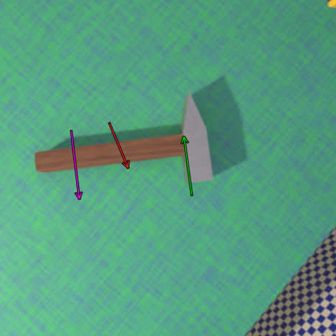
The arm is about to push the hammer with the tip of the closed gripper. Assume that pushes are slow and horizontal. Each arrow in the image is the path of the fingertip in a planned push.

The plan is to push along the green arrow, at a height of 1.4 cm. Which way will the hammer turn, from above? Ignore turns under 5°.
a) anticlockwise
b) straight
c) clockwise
b

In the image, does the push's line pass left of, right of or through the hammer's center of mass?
Through it

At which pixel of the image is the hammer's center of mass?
(185, 147)

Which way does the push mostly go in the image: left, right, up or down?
up

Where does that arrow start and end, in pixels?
From (191, 195) to (183, 136)
